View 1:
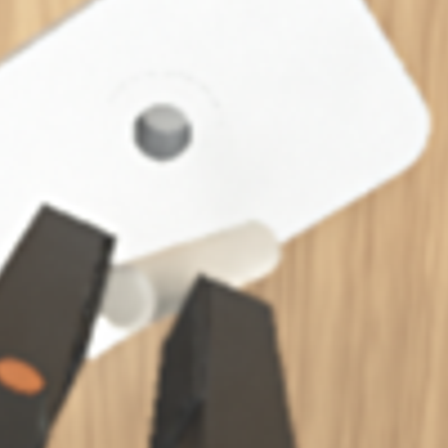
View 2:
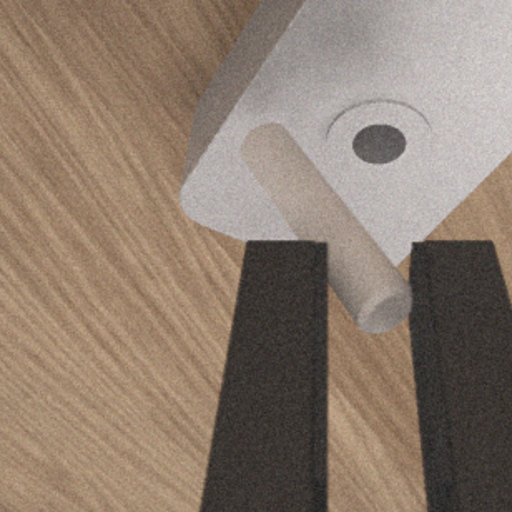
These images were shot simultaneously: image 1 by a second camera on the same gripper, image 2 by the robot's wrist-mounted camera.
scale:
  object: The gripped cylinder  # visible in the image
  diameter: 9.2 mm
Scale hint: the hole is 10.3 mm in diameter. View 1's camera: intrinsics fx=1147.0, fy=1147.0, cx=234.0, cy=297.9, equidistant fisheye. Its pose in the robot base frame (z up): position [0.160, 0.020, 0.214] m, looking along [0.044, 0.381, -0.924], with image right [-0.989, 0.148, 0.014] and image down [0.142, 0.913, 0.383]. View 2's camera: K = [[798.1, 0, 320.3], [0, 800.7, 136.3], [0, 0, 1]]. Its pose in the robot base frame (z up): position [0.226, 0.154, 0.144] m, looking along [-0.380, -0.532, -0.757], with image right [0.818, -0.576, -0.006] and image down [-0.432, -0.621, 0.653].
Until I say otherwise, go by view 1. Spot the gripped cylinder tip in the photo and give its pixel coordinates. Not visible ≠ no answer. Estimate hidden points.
(256, 247)
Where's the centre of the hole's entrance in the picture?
(162, 132)
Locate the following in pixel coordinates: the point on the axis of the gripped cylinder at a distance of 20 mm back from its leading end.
(201, 268)
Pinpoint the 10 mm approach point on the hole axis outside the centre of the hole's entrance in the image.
(159, 148)
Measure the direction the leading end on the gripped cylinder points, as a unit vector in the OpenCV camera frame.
[0.42, -0.20, 0.88]
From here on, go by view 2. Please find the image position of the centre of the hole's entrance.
(379, 144)
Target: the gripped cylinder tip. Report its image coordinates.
(262, 141)
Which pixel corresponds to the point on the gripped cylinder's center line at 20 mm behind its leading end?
(313, 210)
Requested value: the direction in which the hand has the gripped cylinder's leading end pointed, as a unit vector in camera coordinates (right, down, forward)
[-0.46, -0.54, 0.71]
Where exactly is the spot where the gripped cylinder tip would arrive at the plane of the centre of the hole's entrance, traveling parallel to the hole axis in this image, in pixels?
(265, 110)
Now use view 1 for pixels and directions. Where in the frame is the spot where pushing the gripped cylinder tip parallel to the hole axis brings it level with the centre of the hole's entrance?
(254, 229)
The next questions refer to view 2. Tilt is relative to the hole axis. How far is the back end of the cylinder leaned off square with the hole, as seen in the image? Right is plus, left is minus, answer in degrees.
27°
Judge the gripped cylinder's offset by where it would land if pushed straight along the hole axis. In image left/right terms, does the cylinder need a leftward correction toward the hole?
No
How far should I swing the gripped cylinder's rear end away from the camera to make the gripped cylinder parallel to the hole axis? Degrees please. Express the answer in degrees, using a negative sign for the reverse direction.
4
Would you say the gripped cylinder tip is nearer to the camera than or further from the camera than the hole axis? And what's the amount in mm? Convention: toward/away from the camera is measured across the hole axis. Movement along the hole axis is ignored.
8.2 mm nearer
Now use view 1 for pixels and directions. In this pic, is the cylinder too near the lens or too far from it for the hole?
Too far
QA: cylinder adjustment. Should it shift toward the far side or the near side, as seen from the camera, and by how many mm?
Near side, 16.6 mm
